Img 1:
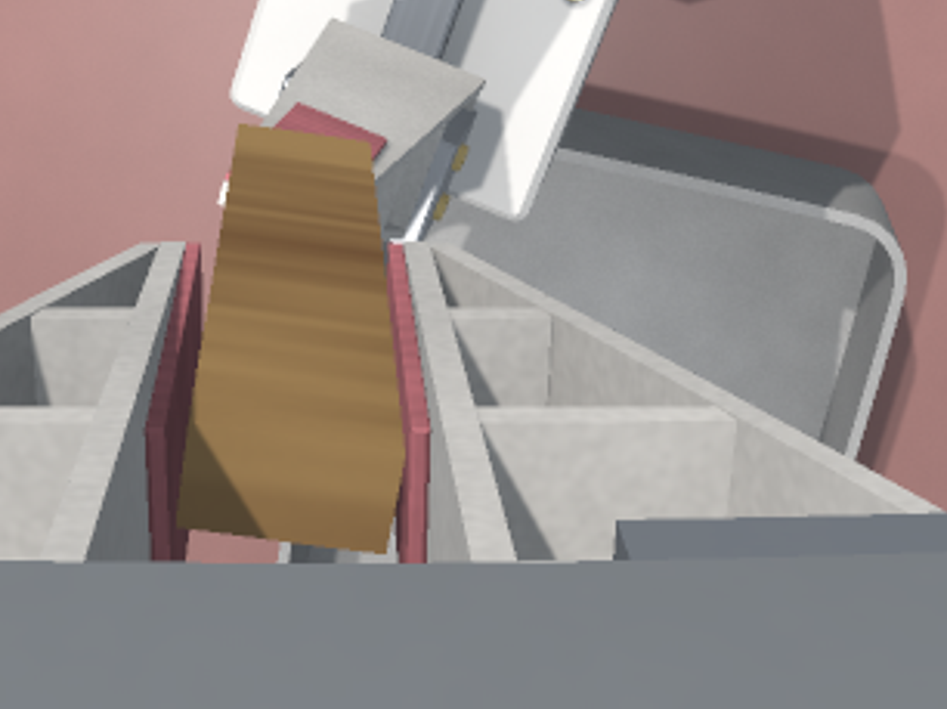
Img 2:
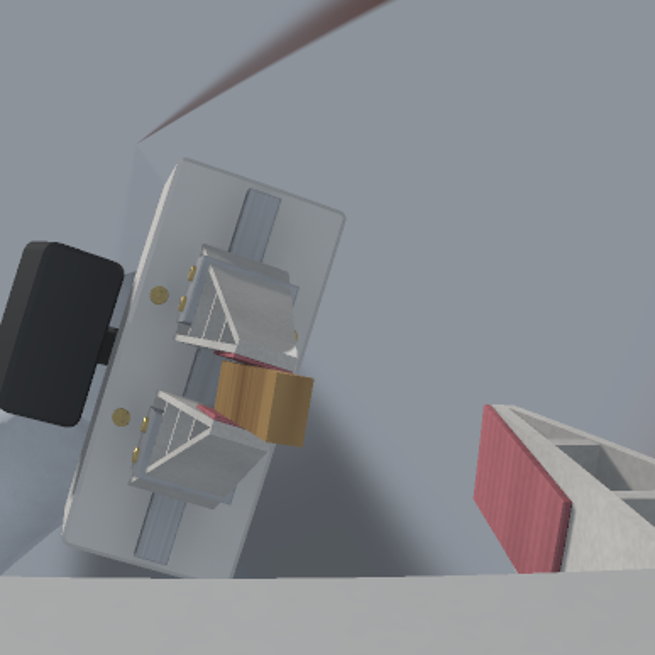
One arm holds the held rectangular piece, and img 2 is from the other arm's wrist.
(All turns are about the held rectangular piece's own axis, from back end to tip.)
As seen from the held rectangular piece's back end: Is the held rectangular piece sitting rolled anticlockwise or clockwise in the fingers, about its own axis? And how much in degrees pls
8° clockwise
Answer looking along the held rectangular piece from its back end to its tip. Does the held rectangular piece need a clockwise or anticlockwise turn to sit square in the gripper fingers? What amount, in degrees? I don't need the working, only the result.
8° anticlockwise
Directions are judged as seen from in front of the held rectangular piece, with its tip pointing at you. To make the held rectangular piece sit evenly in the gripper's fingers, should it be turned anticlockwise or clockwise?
Clockwise
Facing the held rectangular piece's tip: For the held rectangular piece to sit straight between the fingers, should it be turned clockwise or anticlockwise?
Clockwise
